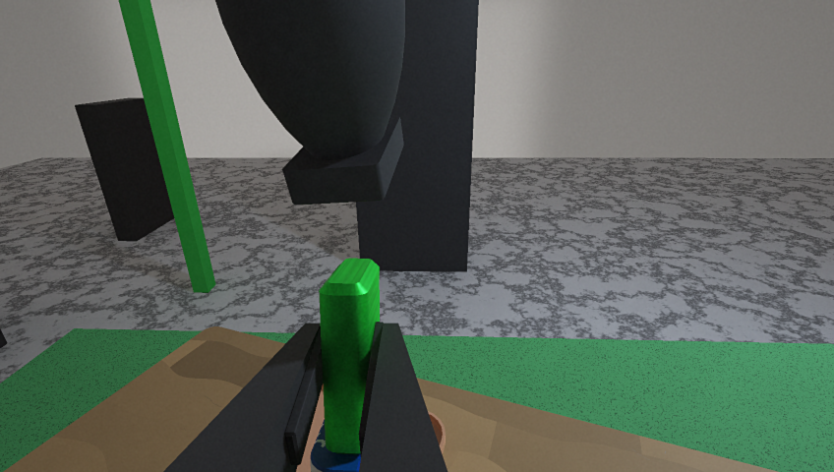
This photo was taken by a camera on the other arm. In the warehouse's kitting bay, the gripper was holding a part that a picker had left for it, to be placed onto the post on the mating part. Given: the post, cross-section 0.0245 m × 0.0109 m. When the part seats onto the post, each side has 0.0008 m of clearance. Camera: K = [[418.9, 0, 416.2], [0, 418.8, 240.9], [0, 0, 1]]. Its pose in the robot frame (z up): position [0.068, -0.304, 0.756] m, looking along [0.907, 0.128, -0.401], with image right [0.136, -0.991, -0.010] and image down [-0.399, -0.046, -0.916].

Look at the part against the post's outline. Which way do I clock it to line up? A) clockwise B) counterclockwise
B
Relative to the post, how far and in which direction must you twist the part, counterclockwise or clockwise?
Twist it 5° counterclockwise.
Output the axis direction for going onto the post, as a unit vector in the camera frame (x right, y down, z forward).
[-0.01, 0.97, 0.23]
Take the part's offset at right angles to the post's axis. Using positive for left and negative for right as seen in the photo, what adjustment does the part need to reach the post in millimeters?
+1.3 mm
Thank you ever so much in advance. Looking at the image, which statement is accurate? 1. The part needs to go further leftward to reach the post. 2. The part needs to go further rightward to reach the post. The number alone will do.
1
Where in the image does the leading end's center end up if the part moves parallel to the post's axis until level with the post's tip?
(356, 259)
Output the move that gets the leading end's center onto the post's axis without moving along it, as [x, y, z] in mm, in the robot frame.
[-9.2, -1.4, 1.7]
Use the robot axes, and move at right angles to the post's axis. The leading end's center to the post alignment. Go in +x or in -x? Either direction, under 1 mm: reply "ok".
-x
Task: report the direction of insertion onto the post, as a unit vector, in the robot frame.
[-0.19, 0.00, -0.98]
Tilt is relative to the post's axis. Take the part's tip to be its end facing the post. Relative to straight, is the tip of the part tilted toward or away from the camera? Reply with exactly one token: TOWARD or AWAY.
AWAY
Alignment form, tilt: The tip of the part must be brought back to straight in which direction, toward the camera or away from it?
The tip must be brought back 18° toward the camera.
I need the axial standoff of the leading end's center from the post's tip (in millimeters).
22.7
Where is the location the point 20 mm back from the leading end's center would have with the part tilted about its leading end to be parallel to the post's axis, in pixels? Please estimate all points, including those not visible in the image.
(352, 86)
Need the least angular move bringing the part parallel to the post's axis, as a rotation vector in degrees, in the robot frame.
[4, 20, -1]
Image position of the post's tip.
(351, 269)
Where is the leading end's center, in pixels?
(354, 171)
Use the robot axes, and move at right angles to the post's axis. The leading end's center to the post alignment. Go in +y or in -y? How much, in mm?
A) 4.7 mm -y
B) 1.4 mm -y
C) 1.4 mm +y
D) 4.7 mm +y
B
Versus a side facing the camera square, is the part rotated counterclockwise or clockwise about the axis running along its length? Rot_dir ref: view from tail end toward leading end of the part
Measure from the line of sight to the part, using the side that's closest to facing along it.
Clockwise
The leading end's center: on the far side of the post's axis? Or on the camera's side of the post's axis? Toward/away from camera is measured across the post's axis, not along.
Far side
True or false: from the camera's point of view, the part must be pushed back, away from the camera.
False
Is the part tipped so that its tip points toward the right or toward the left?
Its tip points toward the right.
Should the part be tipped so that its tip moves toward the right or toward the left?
Its tip should move toward the left.
